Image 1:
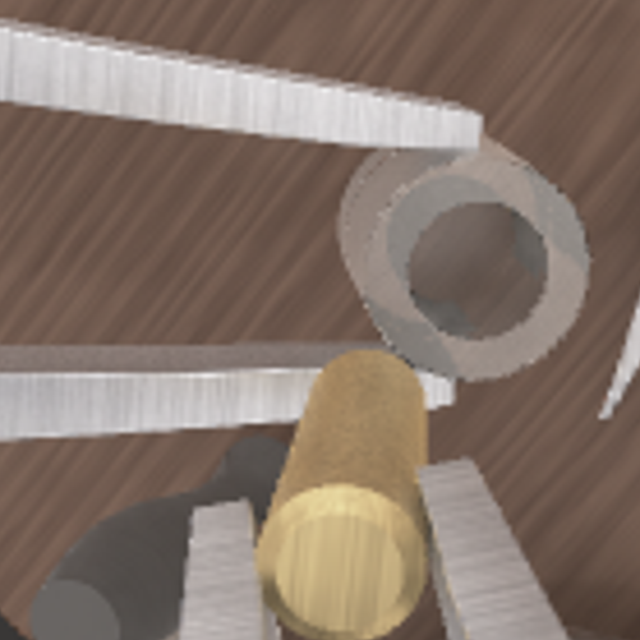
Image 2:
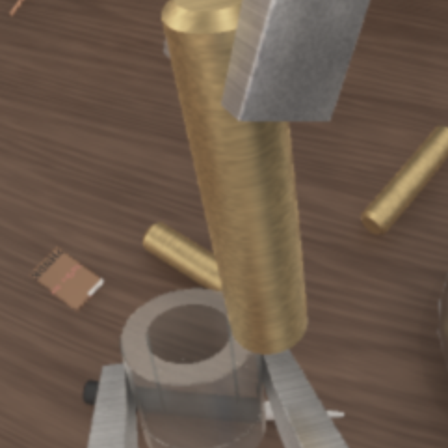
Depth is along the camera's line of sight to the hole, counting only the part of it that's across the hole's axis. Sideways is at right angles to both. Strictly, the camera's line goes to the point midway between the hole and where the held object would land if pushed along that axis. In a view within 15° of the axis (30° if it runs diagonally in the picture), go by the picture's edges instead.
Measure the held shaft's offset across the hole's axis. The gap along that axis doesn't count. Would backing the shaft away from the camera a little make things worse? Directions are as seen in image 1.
Yes
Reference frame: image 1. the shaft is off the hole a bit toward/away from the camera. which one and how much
away, 4.2 mm
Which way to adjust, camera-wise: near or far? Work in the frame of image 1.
Near.
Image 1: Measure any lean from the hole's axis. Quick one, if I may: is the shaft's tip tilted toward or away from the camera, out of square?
Away
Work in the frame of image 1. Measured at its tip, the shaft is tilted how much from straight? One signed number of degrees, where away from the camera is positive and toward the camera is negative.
+9°
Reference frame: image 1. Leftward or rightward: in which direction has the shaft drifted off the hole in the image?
Leftward
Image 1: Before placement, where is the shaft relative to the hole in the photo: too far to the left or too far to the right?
It's too far to the left.
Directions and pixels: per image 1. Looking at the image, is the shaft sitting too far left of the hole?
Yes
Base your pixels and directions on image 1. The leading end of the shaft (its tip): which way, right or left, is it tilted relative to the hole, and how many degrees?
Right, 5°
